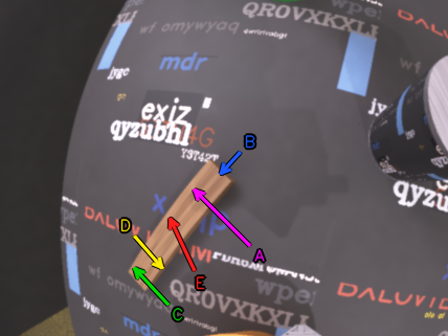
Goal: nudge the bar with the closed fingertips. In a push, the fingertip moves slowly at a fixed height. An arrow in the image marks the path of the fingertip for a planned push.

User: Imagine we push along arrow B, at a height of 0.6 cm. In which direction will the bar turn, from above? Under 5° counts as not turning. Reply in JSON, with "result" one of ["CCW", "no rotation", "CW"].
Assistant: {"result": "no rotation"}
